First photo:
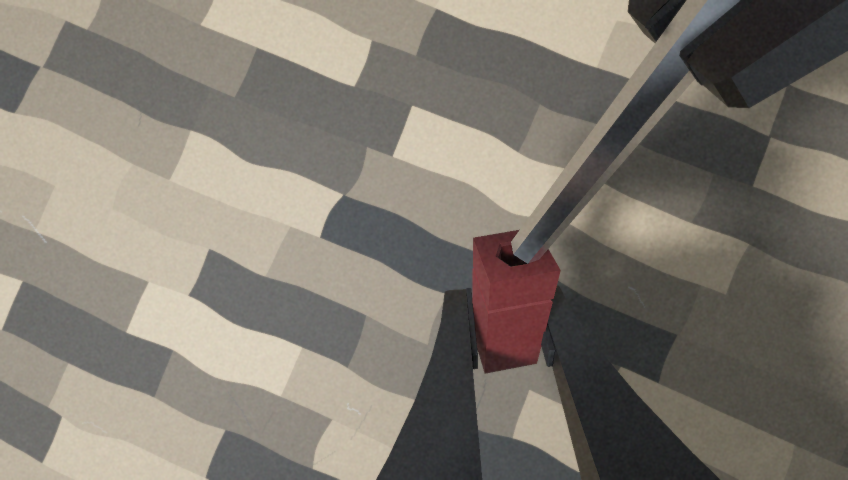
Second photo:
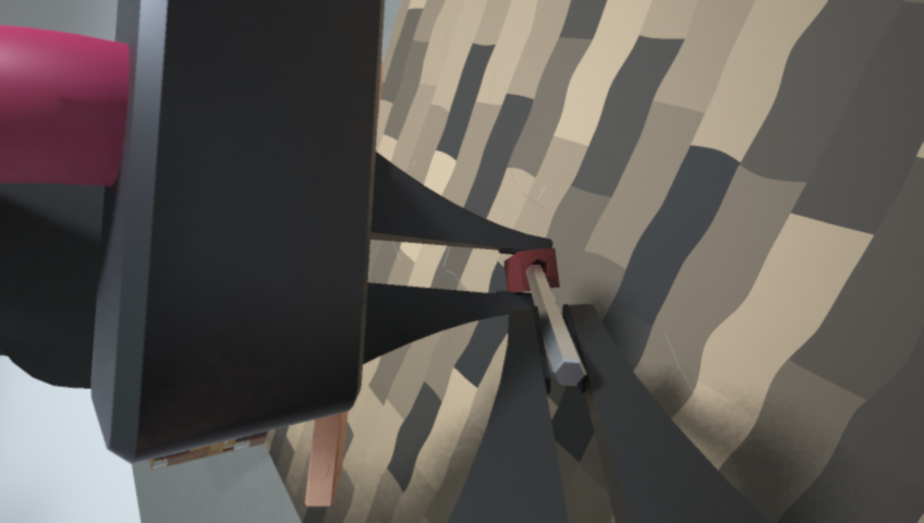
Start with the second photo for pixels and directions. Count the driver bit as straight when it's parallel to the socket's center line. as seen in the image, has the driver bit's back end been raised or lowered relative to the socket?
it's been lowered.
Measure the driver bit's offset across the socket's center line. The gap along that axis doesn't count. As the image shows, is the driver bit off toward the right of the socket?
No
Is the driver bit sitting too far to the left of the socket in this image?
Yes
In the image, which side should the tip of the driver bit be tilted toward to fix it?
Left
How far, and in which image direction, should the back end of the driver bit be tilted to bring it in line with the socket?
6° to the right
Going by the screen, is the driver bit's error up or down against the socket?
The error is down on the screen.
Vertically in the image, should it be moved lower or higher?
Higher
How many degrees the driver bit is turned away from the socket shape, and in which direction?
21° counterclockwise
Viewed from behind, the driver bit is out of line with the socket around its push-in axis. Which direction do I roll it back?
Clockwise
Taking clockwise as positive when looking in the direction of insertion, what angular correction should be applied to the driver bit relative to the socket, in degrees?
21°
